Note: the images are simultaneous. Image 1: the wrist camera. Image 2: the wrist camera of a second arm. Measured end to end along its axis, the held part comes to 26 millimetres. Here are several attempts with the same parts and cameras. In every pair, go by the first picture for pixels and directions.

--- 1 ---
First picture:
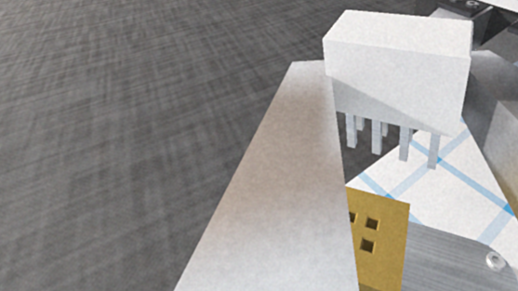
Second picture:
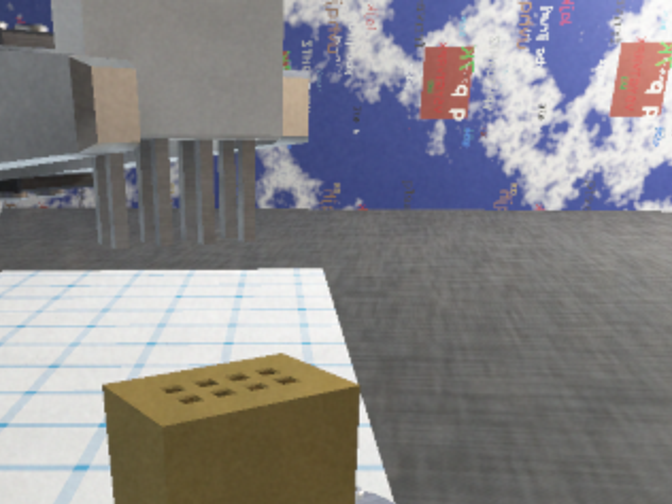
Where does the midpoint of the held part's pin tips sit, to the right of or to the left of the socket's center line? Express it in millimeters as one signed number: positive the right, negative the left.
11.4
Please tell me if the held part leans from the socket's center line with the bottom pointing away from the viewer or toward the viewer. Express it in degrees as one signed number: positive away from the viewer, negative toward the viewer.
1.6
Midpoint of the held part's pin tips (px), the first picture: x=392, y=145
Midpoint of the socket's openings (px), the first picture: x=336, y=222
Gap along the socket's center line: 20.6 mm

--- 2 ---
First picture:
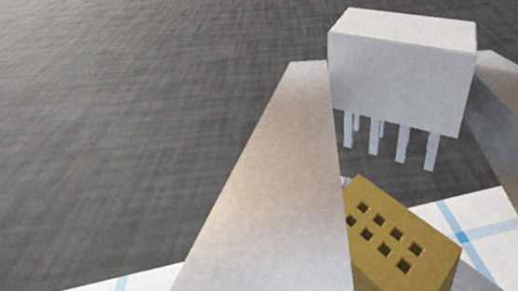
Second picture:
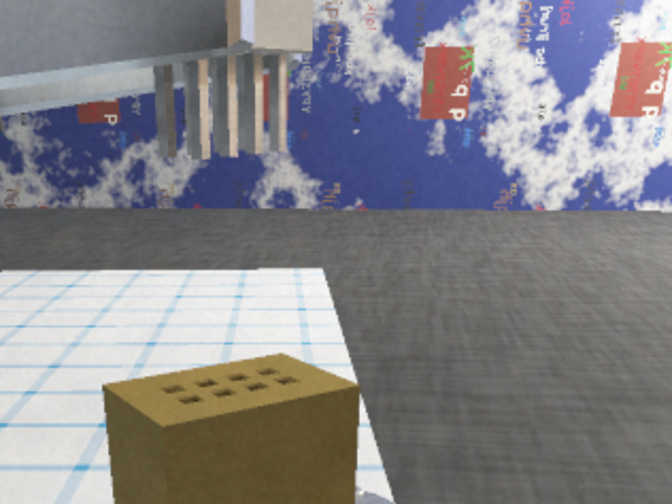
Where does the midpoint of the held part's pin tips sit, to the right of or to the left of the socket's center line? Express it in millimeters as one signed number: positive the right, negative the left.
0.1
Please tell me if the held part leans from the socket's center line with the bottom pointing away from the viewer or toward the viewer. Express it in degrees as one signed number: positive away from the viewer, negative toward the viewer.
-0.8
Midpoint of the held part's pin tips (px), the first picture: x=389, y=146
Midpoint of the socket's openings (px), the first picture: x=382, y=233
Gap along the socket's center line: 29.5 mm

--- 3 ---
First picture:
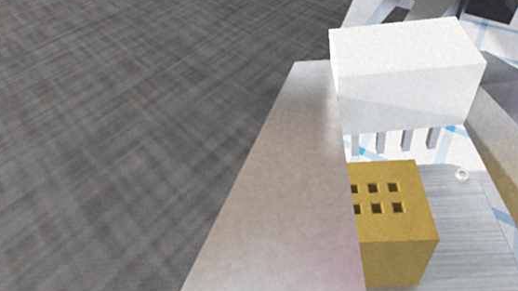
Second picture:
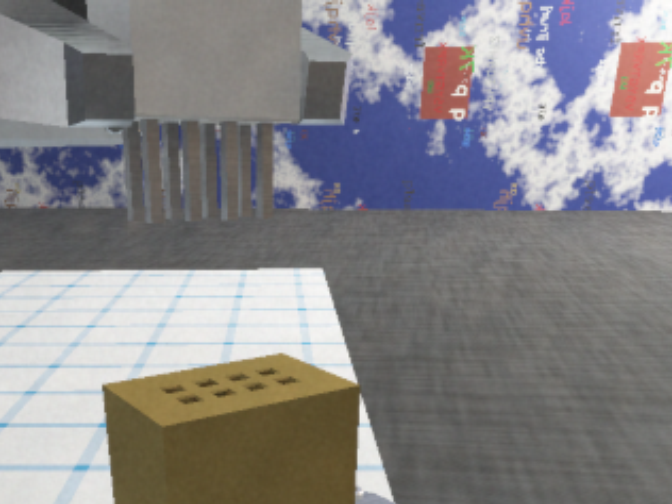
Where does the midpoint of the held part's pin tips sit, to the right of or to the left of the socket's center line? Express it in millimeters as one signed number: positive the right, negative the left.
3.6
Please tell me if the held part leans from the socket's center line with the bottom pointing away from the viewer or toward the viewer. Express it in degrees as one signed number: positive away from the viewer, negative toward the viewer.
2.8
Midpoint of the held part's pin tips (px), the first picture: x=389, y=138
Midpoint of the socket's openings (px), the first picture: x=365, y=197
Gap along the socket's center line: 22.2 mm

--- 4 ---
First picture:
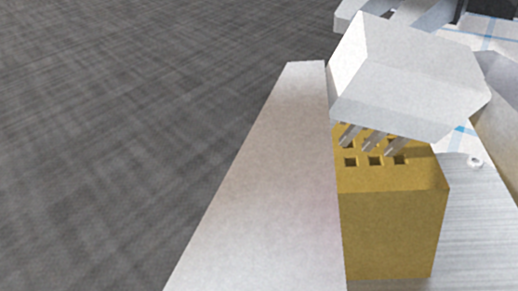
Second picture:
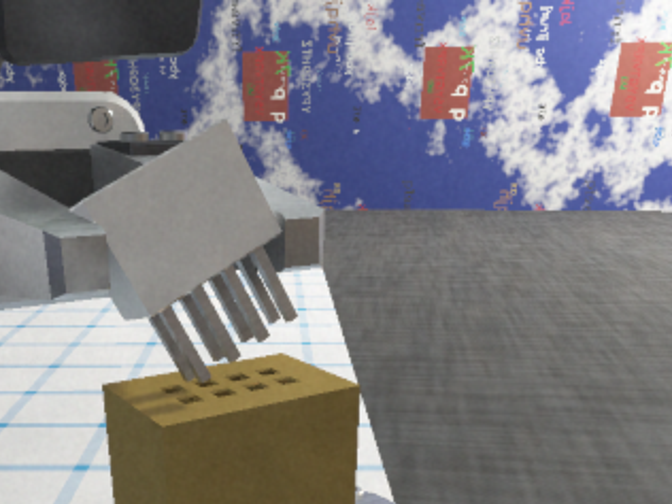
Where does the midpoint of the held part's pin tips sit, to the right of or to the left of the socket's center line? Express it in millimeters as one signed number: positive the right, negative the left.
-1.8
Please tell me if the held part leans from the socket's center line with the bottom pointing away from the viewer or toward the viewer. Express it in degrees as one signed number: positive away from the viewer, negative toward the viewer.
11.8
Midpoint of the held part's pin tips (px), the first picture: x=353, y=134
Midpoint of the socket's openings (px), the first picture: x=361, y=151
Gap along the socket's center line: 4.8 mm

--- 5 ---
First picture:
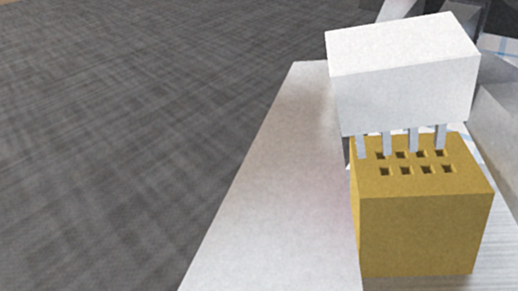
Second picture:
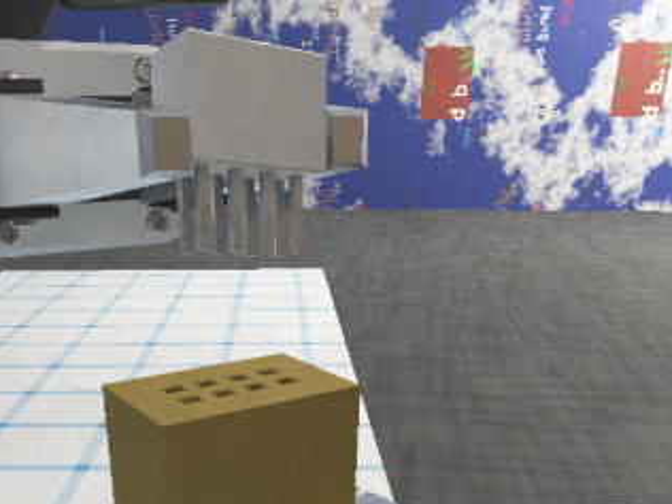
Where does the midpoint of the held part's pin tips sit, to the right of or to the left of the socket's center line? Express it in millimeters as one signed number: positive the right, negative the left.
-4.2
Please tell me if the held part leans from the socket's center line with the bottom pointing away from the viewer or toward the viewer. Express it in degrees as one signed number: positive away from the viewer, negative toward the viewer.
13.1
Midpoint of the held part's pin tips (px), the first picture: x=396, y=139
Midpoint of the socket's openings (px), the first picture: x=413, y=161
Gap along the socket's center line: 15.9 mm
